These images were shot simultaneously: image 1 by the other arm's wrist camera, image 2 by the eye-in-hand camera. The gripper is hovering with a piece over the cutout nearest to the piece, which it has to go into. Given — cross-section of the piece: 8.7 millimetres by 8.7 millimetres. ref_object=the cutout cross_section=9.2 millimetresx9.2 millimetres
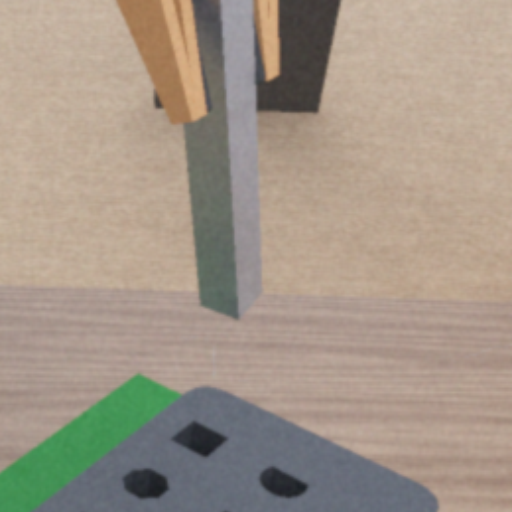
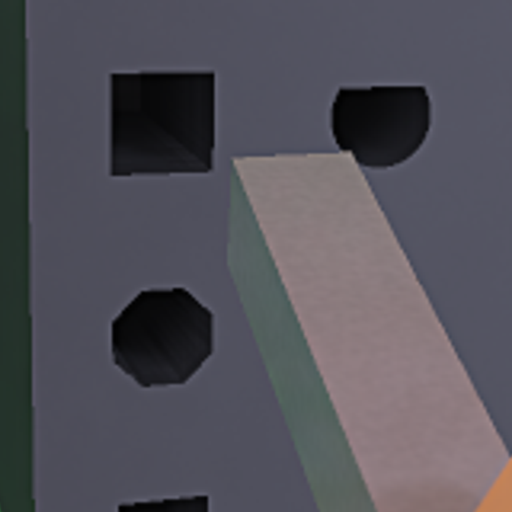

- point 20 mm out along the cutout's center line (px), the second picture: (215, 167)
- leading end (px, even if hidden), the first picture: (231, 300)
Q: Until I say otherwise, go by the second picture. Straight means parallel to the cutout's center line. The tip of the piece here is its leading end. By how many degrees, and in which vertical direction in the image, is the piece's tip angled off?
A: 16° up
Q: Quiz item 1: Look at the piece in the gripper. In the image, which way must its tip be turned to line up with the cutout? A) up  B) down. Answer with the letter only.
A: B
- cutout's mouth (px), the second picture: (162, 123)
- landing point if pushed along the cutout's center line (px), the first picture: (206, 441)
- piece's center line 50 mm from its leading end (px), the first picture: (217, 77)
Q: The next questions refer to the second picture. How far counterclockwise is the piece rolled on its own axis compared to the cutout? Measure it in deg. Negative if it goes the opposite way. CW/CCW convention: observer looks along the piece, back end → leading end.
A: +2
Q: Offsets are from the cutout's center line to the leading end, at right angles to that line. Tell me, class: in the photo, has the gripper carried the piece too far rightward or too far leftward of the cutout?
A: It has carried it too far rightward.
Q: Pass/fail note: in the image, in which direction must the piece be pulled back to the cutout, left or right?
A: Left
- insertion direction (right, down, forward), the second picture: [-0.40, -0.21, 0.89]
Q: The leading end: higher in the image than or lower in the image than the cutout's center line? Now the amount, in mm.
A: higher, 0.2 mm
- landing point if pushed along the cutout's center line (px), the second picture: (181, 120)
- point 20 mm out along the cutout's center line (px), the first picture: (212, 362)
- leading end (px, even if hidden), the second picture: (287, 205)
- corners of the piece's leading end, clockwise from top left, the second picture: (236, 160), (343, 154), (336, 247), (232, 254)
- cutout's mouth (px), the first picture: (199, 438)
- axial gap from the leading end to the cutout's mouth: 35.4 mm
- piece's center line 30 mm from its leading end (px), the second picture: (394, 445)
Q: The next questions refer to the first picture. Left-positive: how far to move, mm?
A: 1.6 mm
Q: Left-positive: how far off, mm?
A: -1.6 mm
